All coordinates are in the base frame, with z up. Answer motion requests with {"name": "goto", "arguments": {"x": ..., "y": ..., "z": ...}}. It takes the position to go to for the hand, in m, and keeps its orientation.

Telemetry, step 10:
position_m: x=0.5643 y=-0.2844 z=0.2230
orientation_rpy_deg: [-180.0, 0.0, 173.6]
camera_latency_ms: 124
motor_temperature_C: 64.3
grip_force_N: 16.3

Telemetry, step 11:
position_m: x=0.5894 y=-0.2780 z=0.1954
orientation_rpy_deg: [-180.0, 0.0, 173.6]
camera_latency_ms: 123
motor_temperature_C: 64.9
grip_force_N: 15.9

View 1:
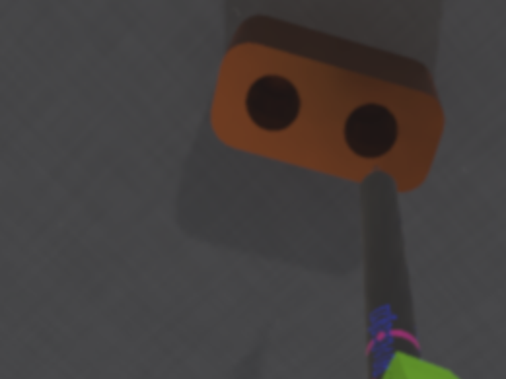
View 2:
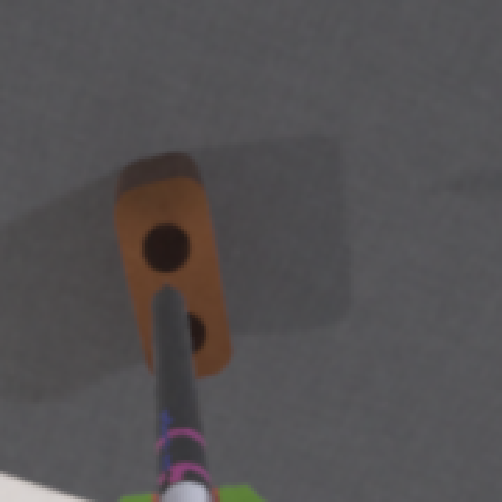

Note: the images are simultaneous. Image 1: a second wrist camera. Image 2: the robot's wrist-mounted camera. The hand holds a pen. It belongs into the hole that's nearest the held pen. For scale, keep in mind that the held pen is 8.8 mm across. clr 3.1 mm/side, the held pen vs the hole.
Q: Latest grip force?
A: 15.9 N
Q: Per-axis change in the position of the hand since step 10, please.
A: x=0.0251 y=0.0064 z=-0.0276
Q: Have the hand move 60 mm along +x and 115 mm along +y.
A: {"name": "goto", "arguments": {"x": 0.6494, "y": -0.1630, "z": 0.1954}}
